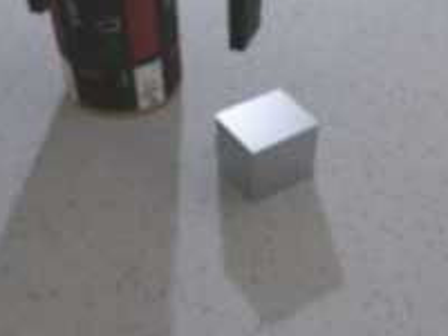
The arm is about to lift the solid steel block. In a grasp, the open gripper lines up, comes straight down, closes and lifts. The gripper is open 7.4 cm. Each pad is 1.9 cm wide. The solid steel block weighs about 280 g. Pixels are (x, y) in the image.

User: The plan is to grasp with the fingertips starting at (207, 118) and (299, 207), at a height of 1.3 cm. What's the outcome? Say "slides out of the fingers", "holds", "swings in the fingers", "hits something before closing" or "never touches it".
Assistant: holds
